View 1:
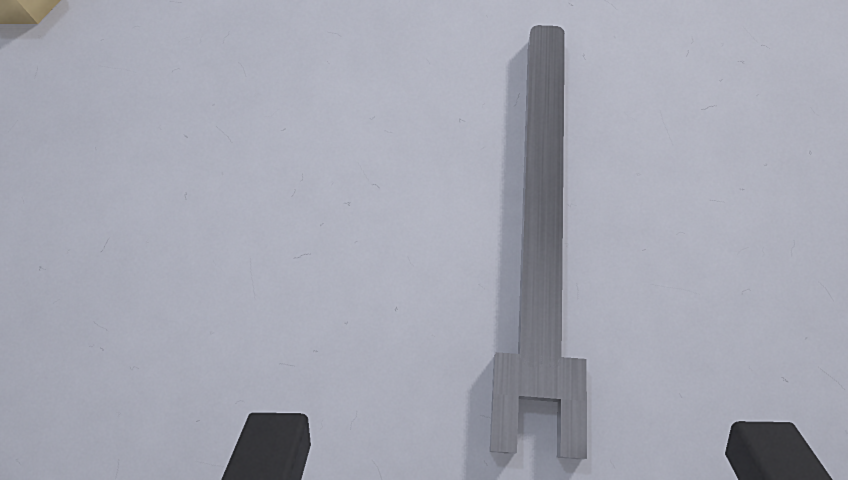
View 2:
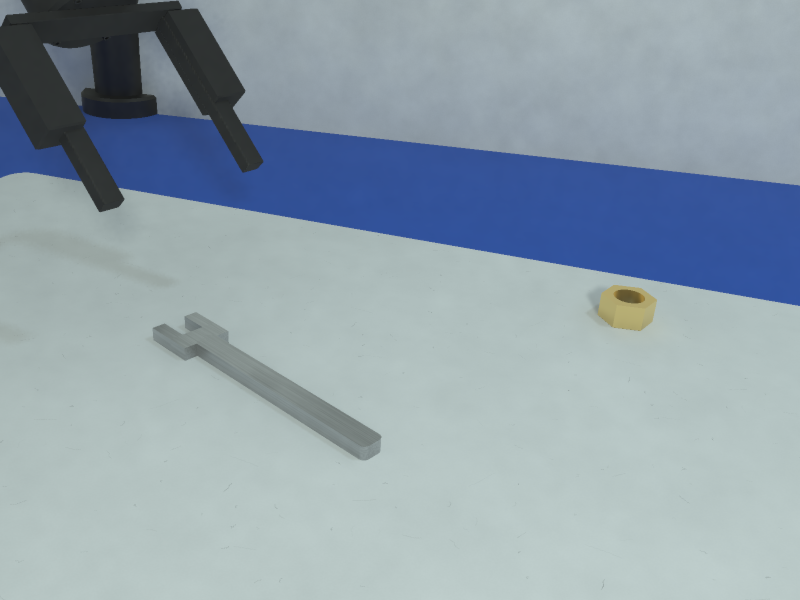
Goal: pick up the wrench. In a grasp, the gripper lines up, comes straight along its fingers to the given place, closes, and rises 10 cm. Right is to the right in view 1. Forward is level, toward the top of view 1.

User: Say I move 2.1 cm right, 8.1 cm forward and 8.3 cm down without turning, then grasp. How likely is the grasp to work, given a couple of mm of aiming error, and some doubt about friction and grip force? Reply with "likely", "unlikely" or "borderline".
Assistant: likely
